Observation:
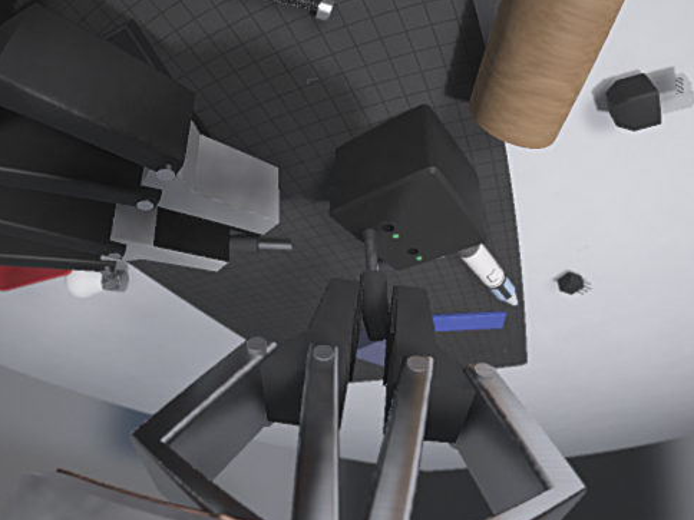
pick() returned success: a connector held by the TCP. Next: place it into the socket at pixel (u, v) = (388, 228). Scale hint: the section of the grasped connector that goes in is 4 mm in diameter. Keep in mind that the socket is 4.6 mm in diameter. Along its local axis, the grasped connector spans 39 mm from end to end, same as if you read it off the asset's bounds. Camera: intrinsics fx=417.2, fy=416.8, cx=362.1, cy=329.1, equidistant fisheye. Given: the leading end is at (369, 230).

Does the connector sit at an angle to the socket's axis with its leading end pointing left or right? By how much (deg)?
left, 4.7°

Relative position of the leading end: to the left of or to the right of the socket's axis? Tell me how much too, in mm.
left, 6 mm

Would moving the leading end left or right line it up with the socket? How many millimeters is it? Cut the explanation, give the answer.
right, 6 mm

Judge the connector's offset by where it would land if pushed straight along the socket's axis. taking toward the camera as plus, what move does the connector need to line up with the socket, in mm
-6 mm

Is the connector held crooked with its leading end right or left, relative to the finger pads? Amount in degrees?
left, 9.7°

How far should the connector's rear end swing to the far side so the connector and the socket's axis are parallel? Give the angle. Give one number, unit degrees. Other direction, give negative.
-0.9

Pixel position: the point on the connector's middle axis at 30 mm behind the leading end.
(375, 311)

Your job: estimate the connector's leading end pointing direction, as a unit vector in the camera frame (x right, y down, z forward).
[-0.05, -0.92, 0.39]

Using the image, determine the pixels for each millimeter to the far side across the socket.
1.7

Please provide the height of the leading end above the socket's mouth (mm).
6 mm

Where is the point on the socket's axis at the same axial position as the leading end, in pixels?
(388, 242)

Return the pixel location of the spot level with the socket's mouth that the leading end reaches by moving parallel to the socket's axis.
(369, 216)
